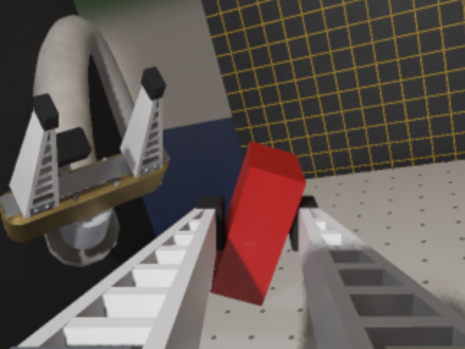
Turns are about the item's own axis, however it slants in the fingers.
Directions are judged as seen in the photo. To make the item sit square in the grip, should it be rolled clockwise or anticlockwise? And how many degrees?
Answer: 18° anticlockwise
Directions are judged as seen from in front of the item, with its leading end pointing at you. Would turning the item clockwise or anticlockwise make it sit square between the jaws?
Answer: Clockwise
